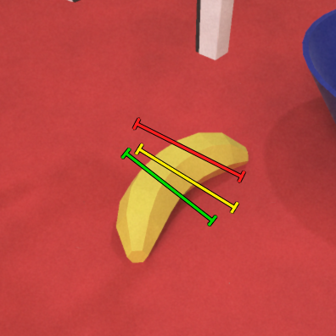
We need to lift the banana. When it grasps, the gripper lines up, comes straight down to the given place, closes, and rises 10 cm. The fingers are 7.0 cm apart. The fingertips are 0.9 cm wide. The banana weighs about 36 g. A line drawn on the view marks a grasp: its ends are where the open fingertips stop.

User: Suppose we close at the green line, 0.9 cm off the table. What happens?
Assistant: It's held firmly, and lifts cleanly.
